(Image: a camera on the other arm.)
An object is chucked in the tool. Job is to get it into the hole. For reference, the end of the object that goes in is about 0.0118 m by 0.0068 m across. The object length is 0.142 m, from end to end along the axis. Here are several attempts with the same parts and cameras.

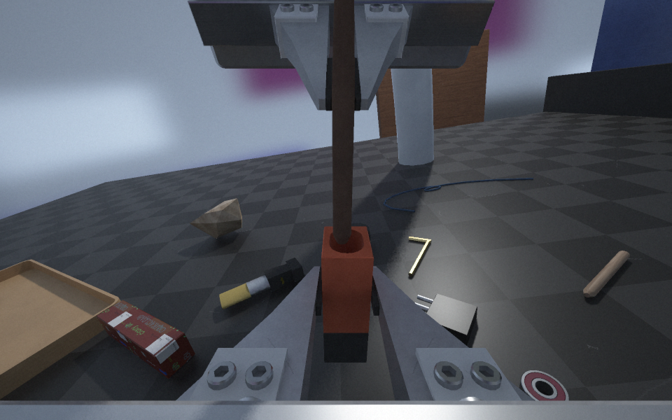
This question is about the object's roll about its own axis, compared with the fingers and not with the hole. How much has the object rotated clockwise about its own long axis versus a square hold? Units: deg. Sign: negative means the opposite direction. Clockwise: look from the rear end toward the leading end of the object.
0

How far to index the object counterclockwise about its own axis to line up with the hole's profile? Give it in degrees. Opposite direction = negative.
0

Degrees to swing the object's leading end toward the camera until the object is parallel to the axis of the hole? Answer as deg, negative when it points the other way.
0

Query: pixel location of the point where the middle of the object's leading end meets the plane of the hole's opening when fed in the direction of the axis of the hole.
[341, 240]

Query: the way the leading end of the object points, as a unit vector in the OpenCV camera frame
[0.00, 0.91, 0.41]

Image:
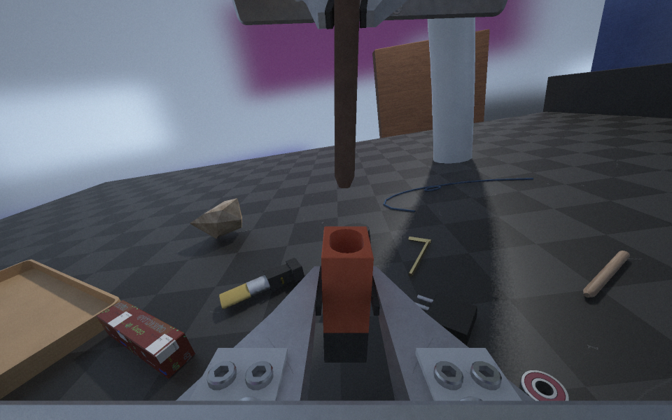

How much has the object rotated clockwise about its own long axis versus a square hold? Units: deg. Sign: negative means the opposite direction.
-8

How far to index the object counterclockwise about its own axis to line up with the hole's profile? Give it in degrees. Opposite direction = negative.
0

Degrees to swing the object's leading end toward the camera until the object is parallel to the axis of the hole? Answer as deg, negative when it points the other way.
0

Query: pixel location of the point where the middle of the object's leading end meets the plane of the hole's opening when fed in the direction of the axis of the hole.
[343, 238]

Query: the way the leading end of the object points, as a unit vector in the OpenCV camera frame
[0.00, 0.91, 0.41]

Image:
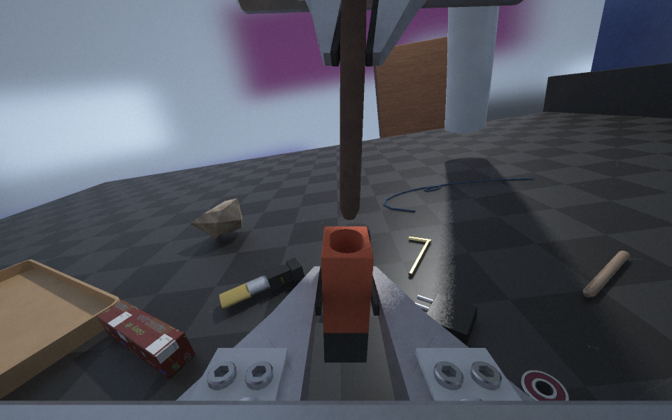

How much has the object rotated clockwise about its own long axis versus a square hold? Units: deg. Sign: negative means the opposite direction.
-9

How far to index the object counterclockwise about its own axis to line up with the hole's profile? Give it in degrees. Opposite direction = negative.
0

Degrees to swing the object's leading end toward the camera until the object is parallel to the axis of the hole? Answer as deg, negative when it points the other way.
0

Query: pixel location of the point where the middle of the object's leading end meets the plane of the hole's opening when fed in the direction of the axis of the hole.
[348, 244]

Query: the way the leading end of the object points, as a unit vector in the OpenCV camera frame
[0.00, 0.91, 0.41]

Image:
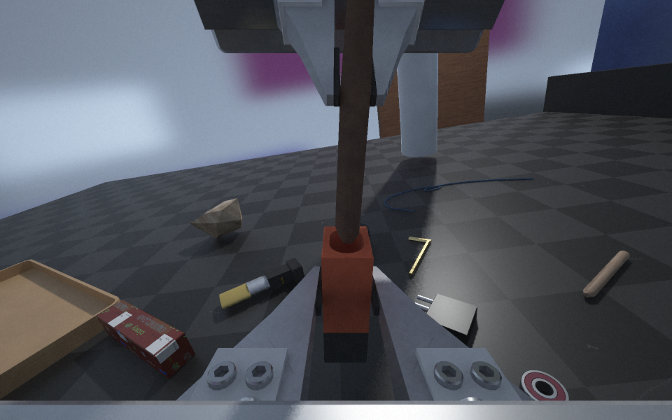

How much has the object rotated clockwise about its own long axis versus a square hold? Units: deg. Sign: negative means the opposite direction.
-24

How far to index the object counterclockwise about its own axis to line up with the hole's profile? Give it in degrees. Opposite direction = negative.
-24

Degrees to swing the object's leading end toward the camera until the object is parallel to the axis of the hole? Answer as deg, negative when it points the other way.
0

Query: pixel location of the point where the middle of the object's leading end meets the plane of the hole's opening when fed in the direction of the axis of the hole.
[346, 241]

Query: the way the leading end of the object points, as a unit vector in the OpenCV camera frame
[-0.04, 0.91, 0.41]

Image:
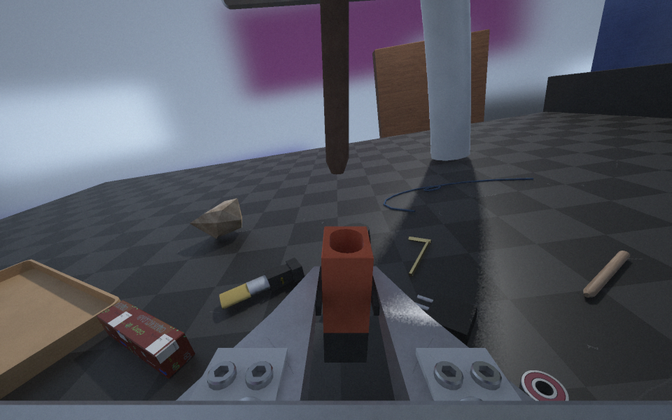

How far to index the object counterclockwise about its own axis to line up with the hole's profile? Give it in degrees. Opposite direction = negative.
+7

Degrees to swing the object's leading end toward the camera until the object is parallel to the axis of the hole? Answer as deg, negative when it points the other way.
0

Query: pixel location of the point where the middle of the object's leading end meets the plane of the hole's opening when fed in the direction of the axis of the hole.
[337, 245]

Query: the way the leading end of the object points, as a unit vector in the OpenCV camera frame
[0.02, 0.91, 0.41]

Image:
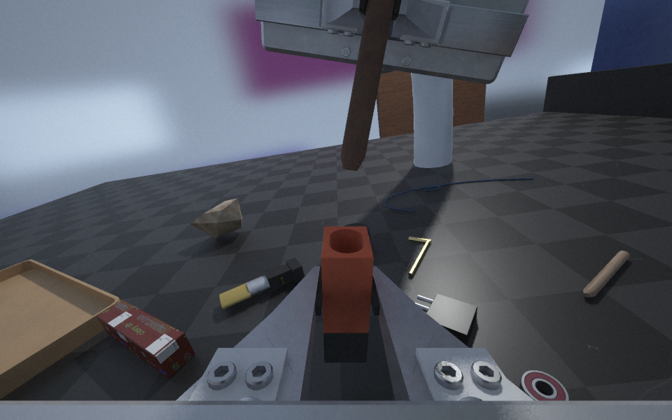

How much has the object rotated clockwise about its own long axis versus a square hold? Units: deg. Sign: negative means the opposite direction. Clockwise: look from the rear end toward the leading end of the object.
-13

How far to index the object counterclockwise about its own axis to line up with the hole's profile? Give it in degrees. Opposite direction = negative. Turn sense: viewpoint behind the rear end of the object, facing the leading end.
-7

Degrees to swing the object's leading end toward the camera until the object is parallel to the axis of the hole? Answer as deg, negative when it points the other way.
-18

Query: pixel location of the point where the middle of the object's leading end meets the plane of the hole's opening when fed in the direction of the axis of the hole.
[348, 249]

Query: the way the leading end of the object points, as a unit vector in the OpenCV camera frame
[-0.18, 0.98, 0.12]
